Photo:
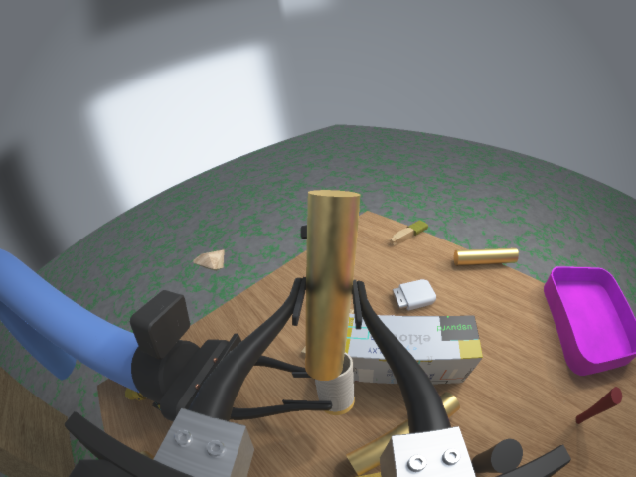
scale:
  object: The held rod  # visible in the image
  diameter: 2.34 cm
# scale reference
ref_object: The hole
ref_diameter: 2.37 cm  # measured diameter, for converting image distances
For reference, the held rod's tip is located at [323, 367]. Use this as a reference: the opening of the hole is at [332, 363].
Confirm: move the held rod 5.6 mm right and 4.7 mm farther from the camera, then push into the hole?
No. Swing the held rod's tail end 8.3 deg left, pivoting on its tip. Then make that move, and guide it straight in.
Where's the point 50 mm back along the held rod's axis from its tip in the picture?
[328, 302]
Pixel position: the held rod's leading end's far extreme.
[322, 354]
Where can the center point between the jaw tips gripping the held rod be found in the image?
[329, 282]
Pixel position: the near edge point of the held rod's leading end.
[325, 380]
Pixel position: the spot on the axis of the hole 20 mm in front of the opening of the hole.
[329, 341]
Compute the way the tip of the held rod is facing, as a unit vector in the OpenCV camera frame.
[-0.03, 0.95, 0.30]
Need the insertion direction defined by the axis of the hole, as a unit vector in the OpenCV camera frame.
[0.11, 0.95, 0.30]
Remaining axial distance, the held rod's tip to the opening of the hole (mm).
2.3 mm
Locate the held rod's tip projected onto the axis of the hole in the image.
[331, 360]
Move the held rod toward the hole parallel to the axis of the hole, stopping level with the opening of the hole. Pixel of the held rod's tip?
[324, 369]
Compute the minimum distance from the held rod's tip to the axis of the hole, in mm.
7.4 mm
